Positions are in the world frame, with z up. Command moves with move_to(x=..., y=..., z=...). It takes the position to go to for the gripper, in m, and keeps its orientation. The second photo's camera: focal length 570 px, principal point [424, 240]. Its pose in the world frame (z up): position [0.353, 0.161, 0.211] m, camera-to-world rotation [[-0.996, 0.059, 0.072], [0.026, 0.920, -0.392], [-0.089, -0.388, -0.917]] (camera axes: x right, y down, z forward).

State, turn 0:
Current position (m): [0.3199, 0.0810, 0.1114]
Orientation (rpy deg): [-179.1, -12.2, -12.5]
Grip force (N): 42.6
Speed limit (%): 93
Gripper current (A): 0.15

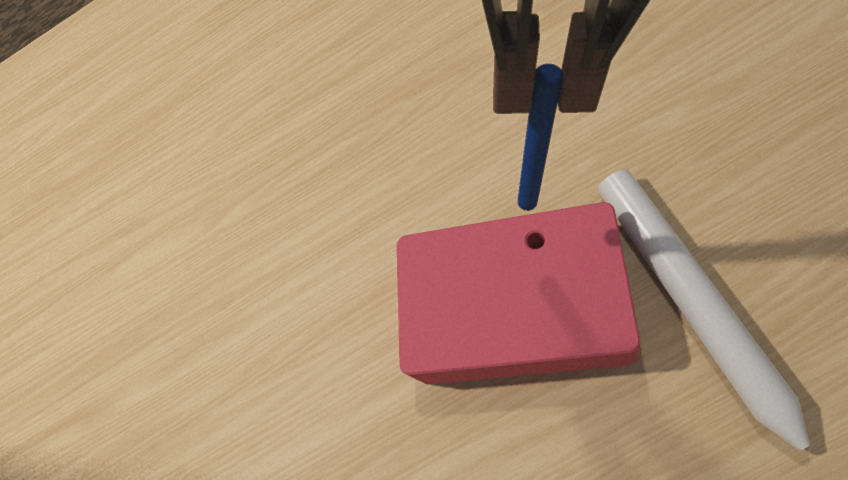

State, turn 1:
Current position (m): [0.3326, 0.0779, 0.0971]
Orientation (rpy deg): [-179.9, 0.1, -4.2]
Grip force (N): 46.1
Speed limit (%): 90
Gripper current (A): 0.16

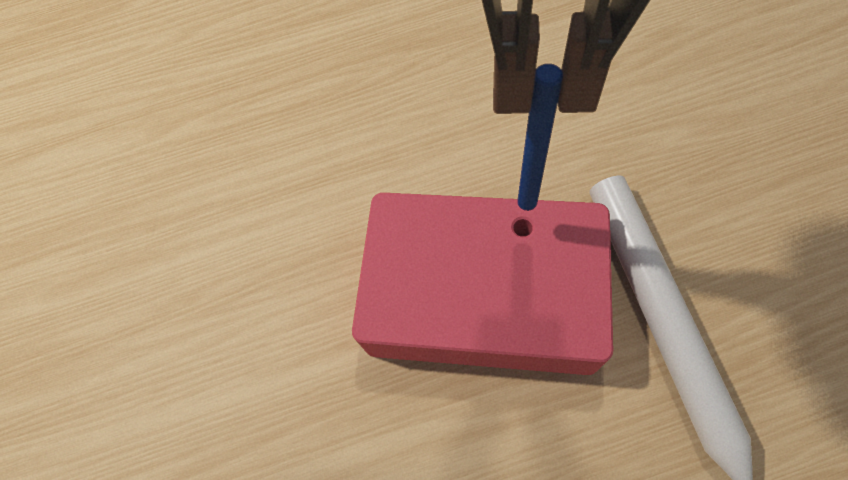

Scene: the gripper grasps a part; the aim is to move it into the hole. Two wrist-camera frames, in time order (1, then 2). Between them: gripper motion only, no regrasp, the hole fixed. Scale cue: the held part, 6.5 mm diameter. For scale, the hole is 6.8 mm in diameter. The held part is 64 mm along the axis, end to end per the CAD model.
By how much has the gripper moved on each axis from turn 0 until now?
[0.0127, -0.0031, -0.0143]
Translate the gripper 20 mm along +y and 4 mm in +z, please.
move_to(x=0.3326, y=0.0979, z=0.1011)
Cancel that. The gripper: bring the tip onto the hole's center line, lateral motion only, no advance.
move_to(x=0.3326, y=0.0779, z=0.0971)
